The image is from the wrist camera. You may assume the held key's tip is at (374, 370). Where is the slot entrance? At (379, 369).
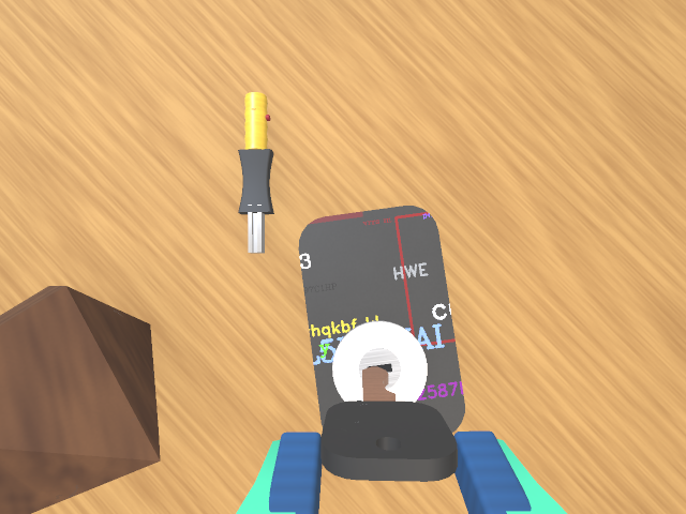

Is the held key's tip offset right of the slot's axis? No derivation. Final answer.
No

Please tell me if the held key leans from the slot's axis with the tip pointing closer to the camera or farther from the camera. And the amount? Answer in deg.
0.0°

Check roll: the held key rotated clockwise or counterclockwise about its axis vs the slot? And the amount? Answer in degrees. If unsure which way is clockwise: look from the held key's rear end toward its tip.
7.4° clockwise

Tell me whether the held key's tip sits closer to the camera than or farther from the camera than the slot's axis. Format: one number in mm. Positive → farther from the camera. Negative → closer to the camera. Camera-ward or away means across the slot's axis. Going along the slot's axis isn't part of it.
-3

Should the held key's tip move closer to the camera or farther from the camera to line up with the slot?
Farther

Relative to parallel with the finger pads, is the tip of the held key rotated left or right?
Right

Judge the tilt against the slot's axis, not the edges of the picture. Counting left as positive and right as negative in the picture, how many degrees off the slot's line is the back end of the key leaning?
1.7°

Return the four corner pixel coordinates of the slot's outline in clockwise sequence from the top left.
(367, 366), (391, 363), (392, 371), (368, 374)

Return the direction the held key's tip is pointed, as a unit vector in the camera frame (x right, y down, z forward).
[0.04, 0.04, 1.00]

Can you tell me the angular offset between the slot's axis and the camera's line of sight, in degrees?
16.3

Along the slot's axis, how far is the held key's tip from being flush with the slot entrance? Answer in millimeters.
11 mm

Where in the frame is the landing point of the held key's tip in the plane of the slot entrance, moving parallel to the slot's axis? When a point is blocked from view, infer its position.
(371, 360)
